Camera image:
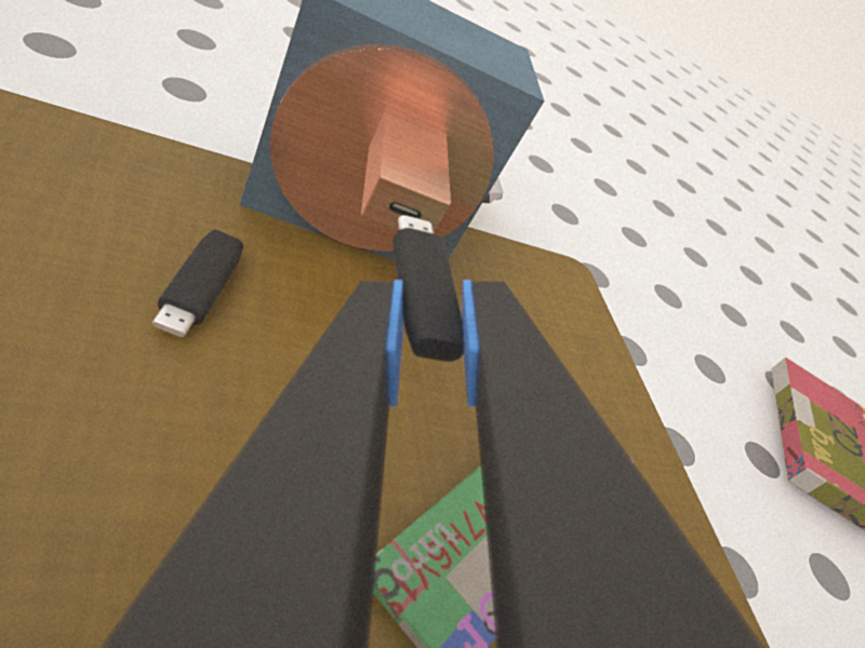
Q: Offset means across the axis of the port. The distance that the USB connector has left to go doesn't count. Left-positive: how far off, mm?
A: -2.4 mm

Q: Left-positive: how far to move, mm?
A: 2.4 mm

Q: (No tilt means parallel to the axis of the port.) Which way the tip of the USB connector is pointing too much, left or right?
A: It points too much to the left.

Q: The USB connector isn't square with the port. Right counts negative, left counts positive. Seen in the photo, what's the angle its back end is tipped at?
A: -7°

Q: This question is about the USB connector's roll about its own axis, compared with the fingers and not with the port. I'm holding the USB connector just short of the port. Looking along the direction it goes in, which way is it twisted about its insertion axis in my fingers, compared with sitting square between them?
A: Clockwise

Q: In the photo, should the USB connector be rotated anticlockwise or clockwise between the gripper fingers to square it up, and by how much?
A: It should be rotated 23° anticlockwise between the fingers.

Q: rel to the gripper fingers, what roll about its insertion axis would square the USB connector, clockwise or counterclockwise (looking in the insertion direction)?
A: counterclockwise

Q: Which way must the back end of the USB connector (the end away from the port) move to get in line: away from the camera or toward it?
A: Toward it

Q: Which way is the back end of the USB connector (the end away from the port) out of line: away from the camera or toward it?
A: Away from the camera

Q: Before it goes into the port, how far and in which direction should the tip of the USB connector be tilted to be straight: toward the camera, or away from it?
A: 3° away from the camera

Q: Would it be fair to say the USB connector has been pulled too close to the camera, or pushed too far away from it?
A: pulled
